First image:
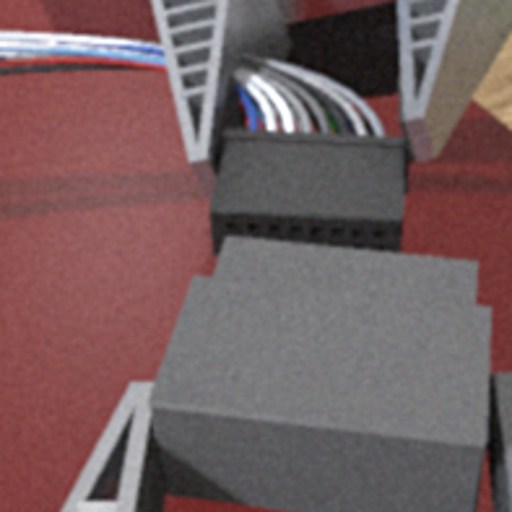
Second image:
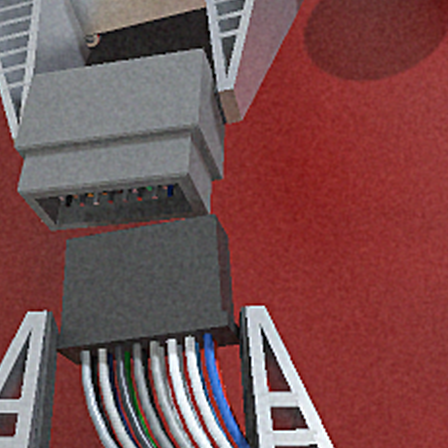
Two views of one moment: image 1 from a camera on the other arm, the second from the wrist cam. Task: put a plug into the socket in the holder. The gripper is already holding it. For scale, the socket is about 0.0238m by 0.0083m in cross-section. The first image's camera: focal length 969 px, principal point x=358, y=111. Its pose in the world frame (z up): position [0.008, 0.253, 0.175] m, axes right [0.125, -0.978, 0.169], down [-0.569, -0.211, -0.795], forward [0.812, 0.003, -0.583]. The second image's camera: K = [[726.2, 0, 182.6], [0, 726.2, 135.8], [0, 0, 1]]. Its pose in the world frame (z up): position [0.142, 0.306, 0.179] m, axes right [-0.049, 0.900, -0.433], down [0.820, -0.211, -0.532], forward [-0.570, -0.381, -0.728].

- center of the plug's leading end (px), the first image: x=305, y=239
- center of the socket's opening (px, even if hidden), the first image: x=350, y=284
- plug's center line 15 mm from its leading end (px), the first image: x=316, y=164
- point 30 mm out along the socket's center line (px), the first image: x=380, y=123
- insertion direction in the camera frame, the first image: [-0.13, 0.60, -0.79]
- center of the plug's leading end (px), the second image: x=147, y=236
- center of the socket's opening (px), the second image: x=113, y=205
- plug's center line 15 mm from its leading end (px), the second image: x=148, y=334
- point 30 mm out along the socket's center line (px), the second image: x=86, y=398
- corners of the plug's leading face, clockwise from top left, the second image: x=66, y=238, x=215, y=212, x=228, y=234, x=86, y=258
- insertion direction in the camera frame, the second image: [0.07, -0.80, 0.60]
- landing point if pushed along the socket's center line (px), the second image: x=151, y=200
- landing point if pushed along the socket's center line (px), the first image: x=296, y=277

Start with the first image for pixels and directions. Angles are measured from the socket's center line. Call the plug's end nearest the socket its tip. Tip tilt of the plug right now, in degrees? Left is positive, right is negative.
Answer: -3.9°

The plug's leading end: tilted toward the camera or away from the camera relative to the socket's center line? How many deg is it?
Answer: toward, 4.8 degrees

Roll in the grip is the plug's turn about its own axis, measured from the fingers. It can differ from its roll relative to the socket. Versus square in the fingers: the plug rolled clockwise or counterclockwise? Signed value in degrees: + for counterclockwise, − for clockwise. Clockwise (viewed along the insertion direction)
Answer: 16.8

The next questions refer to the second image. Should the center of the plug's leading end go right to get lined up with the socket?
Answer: no
